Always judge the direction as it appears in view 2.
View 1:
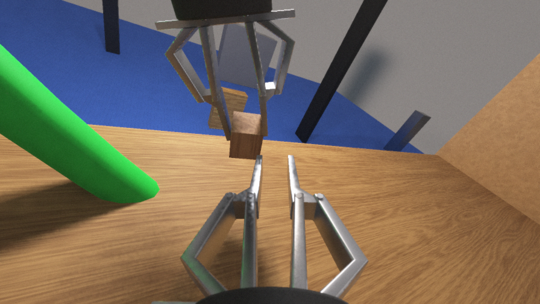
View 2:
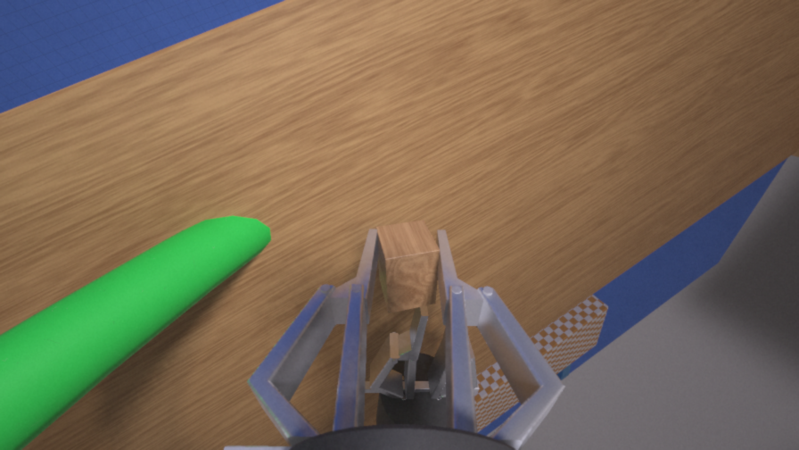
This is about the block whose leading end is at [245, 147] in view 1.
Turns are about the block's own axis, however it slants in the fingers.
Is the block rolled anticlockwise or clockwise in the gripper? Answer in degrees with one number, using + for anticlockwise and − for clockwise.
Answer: 15

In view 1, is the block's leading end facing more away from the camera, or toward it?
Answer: Toward

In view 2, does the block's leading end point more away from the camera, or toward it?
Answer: Away
